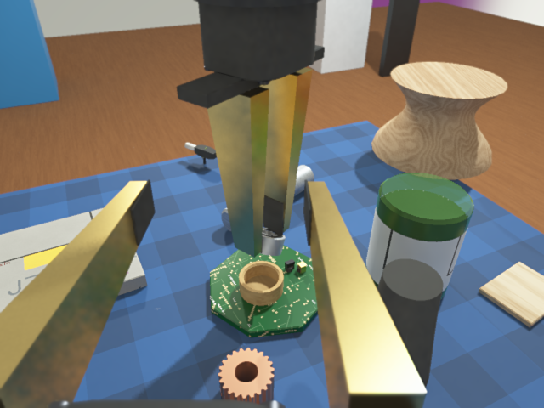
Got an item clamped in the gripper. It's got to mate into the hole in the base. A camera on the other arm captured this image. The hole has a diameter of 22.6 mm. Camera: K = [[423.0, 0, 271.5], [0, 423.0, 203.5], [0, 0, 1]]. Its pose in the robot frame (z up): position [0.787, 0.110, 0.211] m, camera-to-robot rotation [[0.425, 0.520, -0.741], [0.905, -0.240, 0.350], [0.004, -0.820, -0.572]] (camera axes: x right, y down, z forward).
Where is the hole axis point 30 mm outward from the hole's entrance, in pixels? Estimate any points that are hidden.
[260, 240]

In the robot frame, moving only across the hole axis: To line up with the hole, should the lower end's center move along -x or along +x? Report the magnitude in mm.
-x, 2 mm

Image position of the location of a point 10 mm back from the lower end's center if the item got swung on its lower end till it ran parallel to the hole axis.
[263, 236]

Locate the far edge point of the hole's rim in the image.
[261, 264]

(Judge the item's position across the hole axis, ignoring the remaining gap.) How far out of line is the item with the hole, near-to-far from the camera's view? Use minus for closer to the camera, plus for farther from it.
-2 mm

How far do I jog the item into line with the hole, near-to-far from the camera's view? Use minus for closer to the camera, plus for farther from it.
+2 mm

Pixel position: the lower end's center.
[263, 249]

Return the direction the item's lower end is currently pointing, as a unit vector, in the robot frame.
[0.26, -0.39, -0.88]

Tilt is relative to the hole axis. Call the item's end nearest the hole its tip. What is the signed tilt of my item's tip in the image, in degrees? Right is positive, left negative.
-15°

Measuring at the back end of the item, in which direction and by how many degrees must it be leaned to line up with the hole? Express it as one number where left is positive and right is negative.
+15°

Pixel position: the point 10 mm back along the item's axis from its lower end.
[267, 233]

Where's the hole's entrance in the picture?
[261, 276]

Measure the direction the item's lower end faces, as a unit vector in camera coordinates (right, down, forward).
[-0.25, 0.95, 0.17]

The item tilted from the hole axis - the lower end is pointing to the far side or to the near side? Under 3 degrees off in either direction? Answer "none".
near side

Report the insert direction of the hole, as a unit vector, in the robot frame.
[0.00, 0.00, -1.00]

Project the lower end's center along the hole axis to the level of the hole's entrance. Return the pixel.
[264, 277]

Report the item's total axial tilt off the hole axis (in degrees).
28 degrees
